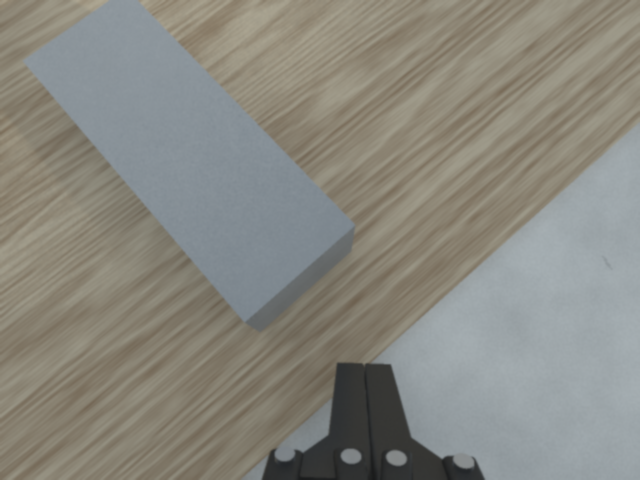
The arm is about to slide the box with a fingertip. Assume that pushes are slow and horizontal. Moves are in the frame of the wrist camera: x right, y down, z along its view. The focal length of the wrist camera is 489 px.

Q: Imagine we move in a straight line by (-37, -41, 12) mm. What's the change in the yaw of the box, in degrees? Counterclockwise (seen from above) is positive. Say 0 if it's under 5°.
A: 0

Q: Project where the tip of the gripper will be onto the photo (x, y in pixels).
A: (252, 262)

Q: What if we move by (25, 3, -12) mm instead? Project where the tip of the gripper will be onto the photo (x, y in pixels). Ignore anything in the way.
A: (450, 414)

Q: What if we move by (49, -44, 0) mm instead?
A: (517, 254)

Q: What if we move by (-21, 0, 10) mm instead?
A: (298, 384)
